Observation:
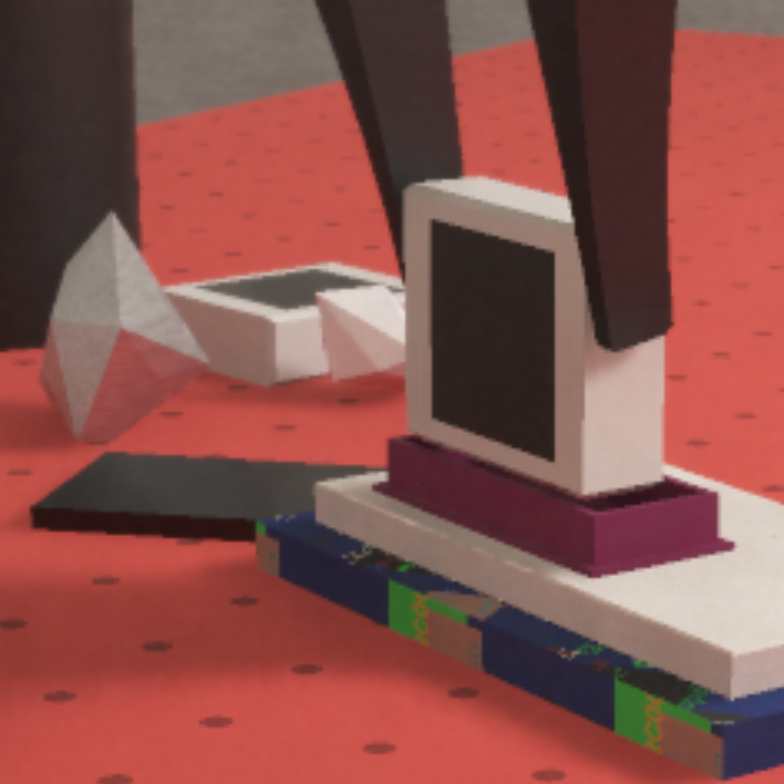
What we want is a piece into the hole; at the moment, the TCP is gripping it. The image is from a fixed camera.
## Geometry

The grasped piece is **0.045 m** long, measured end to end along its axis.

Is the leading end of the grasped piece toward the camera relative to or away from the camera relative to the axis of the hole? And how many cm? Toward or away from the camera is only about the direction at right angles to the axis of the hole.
Unclear from this view: probably between 1.1 cm toward and 0.0 cm. A closer look or another angle would help.

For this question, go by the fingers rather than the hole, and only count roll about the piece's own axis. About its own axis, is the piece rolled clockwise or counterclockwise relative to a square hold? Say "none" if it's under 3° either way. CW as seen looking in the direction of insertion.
none

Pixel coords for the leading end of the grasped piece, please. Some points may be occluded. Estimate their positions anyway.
(530, 462)

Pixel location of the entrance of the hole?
(548, 465)

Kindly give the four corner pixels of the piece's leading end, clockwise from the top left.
(417, 437), (481, 427), (651, 487), (585, 499)

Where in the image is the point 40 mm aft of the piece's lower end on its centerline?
(531, 232)

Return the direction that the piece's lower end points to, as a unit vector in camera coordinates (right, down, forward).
[-0.03, 0.95, 0.31]

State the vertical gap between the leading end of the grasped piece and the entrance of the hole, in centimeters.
0.1 cm

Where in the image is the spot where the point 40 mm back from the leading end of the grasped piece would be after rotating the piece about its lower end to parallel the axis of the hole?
(531, 232)

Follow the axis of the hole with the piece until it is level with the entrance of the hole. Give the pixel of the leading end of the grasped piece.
(530, 468)
